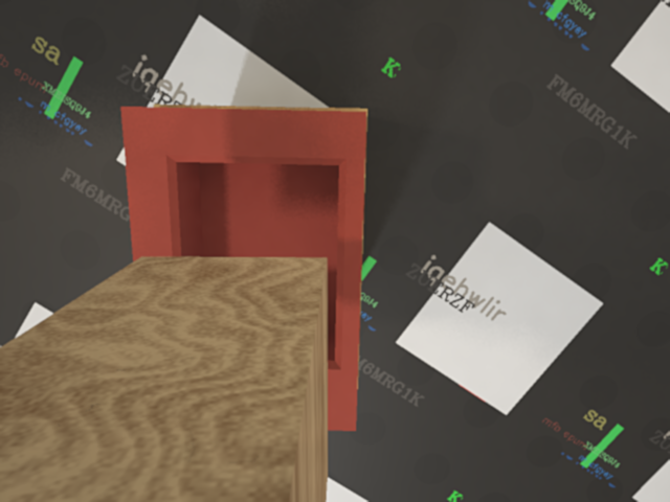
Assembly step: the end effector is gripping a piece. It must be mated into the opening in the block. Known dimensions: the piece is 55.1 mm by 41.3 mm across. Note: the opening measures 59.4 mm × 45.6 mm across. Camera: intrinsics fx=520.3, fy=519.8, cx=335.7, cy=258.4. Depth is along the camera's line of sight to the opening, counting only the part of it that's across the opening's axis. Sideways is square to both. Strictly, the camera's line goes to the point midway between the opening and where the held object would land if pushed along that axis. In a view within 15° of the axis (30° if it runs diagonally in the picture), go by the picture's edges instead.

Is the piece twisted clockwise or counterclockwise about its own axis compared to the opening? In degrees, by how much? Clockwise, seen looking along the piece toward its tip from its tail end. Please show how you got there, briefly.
Across its tip, its midline runs from (156, 368) to (324, 369)
Matched to the opening, that would run from (156, 366) to (324, 371)
So it's rolled about 1° counterclockwise
Answer: 1° counterclockwise
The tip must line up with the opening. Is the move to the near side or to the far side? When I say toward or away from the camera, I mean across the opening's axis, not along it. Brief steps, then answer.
Tip at (240, 369), opening at (258, 267)
Gap along the axis ≈ 32.7 mm
Pushed straight in, it lands at (260, 319)
Its miss has a component of 45.3 px to the far side
Scale that way ≈ 3.21 px/mm
Offset = 45.3 / 3.21 = 14.1 mm
Answer: Near side
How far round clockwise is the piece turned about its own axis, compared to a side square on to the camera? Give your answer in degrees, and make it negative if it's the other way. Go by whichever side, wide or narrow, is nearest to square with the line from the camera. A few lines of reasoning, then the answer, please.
Across its tip, its midline runs from (156, 368) to (324, 369)
Square to the camera, that would run from (161, 336) to (317, 400)
So it's rolled about 24° counterclockwise
Answer: -24
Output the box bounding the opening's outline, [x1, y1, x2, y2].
[173, 162, 339, 363]
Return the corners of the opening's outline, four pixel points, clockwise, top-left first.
(173, 162), (339, 165), (334, 363), (185, 360)
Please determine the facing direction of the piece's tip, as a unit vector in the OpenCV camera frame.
[0.02, -0.25, 0.97]
